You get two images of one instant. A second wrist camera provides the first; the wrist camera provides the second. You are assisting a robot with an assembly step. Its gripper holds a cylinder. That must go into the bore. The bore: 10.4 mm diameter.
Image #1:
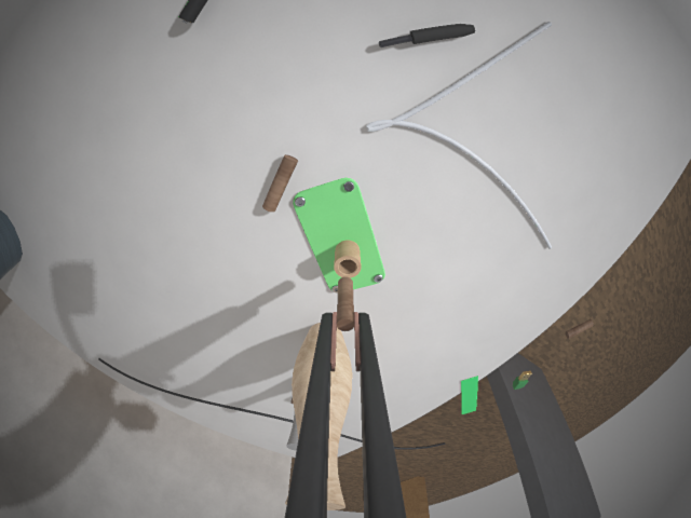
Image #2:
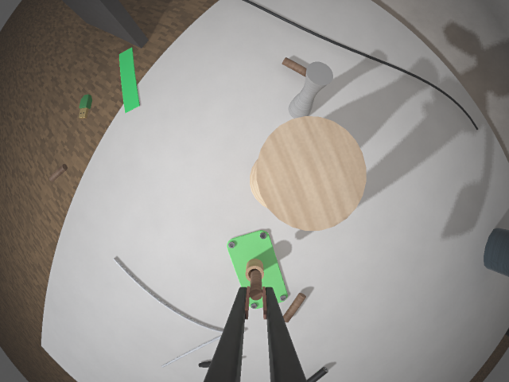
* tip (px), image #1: (345, 282)
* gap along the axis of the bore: 10.2 mm
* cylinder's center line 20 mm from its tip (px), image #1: (345, 306)
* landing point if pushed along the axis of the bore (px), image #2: (256, 270)
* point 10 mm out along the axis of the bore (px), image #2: (254, 279)
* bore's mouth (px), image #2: (254, 274)
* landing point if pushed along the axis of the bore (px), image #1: (345, 272)
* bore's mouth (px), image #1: (347, 267)
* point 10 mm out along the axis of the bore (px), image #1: (347, 277)
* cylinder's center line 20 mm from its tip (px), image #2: (256, 285)
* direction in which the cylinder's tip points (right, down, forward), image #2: [0.01, -0.03, 1.00]
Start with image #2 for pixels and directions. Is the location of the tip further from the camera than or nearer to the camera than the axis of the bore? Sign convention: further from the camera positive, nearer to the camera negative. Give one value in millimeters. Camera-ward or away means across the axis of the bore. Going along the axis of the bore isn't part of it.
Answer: -3.8
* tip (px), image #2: (256, 275)
